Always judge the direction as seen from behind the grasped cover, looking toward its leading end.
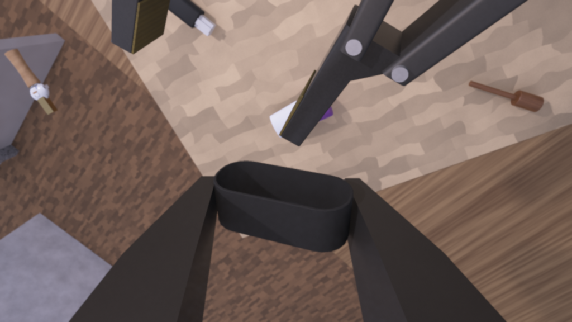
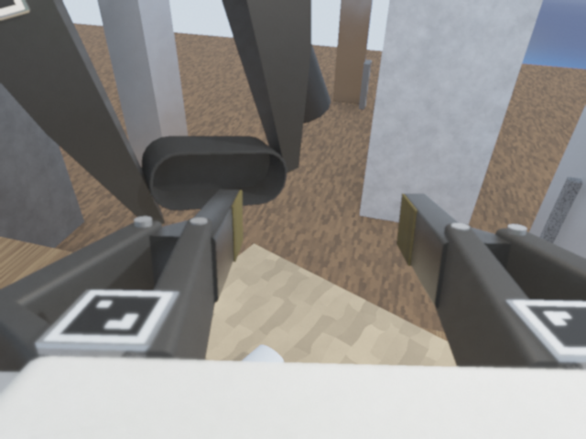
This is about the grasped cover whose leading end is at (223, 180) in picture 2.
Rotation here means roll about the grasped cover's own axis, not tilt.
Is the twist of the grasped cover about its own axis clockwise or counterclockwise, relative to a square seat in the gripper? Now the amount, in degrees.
counterclockwise, 22°
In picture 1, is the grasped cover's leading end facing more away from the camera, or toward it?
toward
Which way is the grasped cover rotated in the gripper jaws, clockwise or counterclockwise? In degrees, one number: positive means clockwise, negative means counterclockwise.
-22
